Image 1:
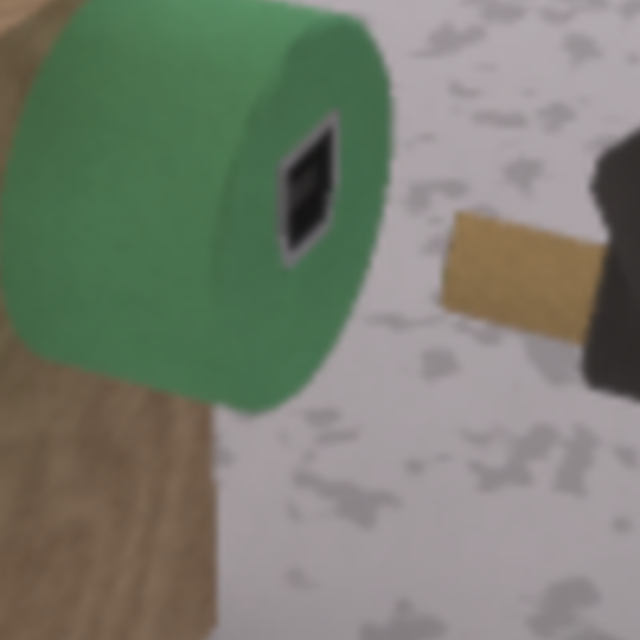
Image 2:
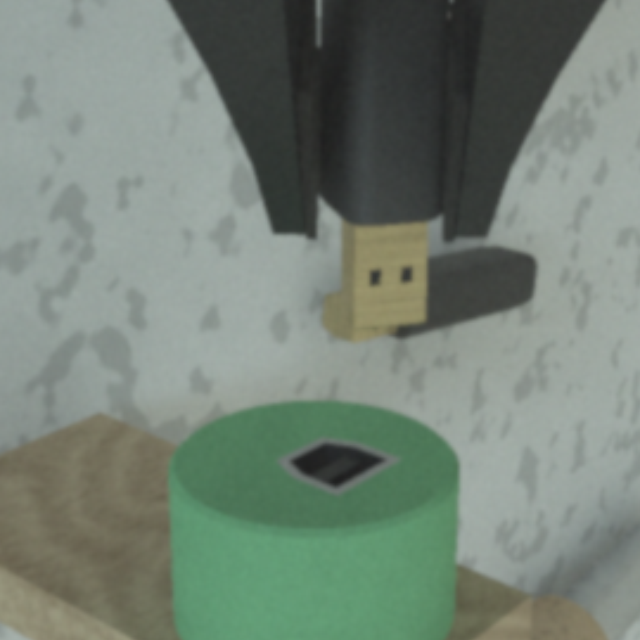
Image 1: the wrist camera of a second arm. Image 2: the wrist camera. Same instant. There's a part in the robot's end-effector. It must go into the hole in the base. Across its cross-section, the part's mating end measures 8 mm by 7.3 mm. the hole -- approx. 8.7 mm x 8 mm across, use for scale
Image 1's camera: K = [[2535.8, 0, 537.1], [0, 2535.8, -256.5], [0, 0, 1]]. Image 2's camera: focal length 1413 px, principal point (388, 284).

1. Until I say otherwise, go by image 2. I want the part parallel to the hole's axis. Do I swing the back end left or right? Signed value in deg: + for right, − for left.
0
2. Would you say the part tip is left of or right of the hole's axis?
Right
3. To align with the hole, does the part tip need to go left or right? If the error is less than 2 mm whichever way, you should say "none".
Left
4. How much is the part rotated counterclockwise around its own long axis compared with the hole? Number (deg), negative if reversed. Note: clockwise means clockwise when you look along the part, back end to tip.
-31
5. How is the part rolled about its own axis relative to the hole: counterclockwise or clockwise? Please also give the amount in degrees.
31° clockwise
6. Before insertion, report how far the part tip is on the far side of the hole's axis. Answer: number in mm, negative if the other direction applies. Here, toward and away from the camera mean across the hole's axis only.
4.1
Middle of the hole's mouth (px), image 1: (308, 191)
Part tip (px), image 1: (461, 261)
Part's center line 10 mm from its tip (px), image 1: (587, 293)
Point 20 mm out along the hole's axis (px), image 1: (545, 247)
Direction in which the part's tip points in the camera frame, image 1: [-0.93, -0.16, 0.35]
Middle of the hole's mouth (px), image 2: (334, 462)
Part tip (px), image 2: (378, 315)
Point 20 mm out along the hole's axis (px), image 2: (335, 290)
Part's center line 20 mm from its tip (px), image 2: (381, 133)
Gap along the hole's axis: 15.7 mm
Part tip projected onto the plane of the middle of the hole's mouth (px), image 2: (375, 446)
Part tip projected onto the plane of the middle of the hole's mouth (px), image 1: (273, 216)
